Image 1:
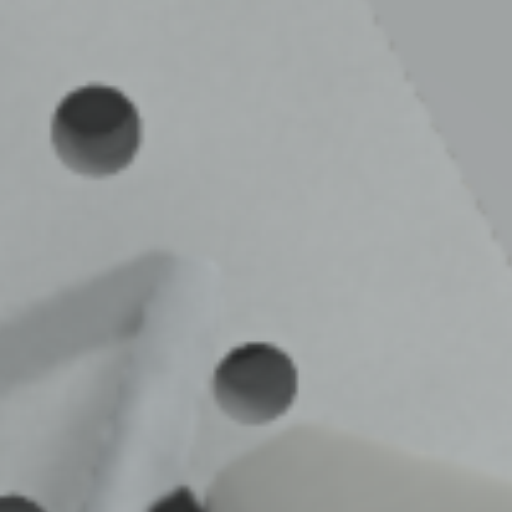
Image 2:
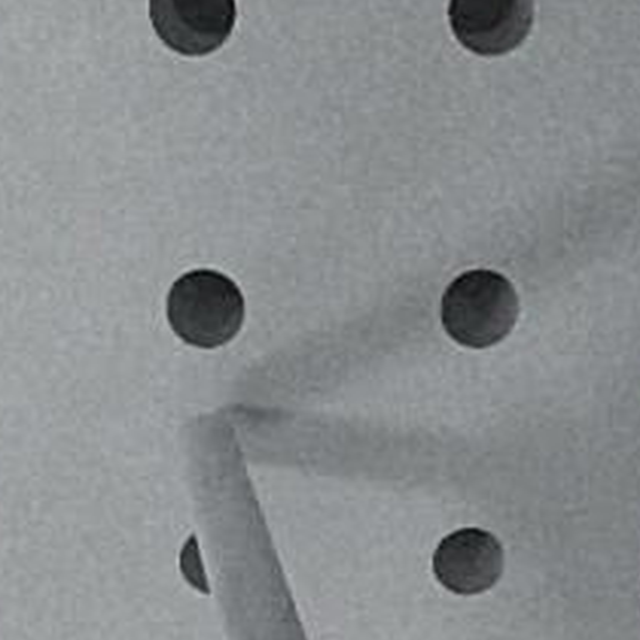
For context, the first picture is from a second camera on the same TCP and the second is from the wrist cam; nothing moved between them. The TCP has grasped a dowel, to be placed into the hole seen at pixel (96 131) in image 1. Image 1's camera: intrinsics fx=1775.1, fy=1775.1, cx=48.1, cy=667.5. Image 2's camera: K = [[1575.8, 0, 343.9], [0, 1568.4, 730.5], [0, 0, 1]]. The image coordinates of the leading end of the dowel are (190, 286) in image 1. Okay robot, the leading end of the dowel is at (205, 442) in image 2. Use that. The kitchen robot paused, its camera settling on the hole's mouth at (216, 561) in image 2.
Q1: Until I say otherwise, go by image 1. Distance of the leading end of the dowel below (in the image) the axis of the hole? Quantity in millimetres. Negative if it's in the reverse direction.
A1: 9.0
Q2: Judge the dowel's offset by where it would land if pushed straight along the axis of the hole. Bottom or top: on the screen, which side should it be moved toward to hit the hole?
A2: top
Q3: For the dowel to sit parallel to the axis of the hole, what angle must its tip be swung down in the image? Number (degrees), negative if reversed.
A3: 5
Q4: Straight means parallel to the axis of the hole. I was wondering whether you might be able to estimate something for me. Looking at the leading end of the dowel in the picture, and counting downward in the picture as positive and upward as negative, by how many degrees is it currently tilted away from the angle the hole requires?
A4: -5°
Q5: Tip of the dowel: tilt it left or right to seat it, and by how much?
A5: Left by 8°
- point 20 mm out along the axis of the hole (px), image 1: (100, 197)
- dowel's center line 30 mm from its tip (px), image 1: (133, 491)
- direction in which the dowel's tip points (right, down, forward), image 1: [0.16, -0.52, 0.84]
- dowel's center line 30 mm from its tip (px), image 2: (256, 615)
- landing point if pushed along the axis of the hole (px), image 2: (208, 428)
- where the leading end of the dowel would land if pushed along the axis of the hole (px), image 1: (187, 273)
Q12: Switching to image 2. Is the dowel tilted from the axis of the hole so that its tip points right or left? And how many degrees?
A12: left, 10°
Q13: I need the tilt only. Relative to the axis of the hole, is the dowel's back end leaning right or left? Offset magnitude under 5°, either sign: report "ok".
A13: right
